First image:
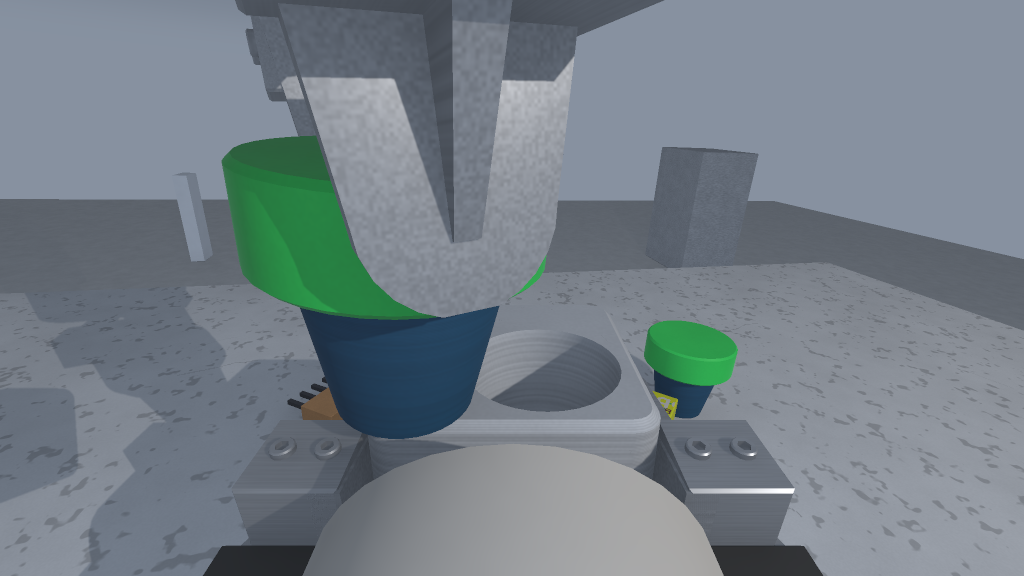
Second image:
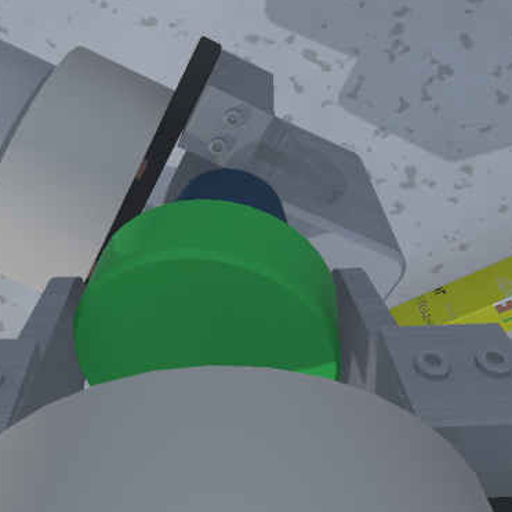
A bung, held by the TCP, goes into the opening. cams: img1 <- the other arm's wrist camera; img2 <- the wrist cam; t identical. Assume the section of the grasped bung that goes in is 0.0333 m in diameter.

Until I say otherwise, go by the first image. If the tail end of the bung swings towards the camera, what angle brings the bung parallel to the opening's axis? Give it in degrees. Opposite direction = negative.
-4
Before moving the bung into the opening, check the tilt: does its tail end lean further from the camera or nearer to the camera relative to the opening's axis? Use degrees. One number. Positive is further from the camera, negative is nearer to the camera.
-4
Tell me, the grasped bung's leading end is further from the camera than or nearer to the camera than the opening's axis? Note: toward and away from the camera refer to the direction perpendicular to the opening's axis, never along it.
nearer
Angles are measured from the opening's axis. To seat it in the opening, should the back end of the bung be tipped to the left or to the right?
left
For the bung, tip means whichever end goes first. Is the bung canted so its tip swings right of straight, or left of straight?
Left
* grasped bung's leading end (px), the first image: (406, 390)
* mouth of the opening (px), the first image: (541, 363)
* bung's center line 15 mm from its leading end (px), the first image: (405, 322)
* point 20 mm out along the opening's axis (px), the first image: (544, 278)
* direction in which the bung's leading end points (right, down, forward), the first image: [-0.09, 0.91, 0.40]
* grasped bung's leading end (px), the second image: (229, 215)
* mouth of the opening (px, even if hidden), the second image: (228, 310)
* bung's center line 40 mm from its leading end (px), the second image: (205, 345)
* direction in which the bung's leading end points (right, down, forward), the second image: [0.13, -0.45, 0.88]
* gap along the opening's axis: 1.6 mm
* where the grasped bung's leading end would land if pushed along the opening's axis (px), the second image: (229, 211)
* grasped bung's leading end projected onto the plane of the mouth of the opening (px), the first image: (407, 397)
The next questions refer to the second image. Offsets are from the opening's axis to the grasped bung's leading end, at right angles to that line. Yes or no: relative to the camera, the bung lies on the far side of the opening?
No
